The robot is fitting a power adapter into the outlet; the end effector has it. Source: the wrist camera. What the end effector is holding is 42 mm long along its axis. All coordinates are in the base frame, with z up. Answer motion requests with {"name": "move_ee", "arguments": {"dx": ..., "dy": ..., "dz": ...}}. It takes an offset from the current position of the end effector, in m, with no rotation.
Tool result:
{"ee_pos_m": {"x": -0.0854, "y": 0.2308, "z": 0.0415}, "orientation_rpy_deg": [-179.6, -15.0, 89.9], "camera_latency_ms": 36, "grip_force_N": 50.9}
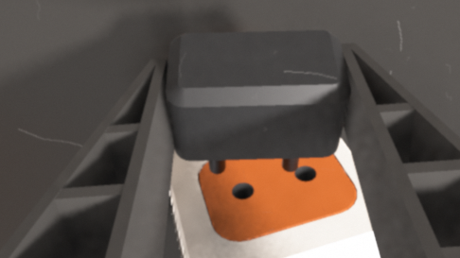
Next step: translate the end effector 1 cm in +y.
{"name": "move_ee", "arguments": {"dx": 0.0000, "dy": 0.0100, "dz": 0.0000}}
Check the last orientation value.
[-179.6, -15.0, 89.9]
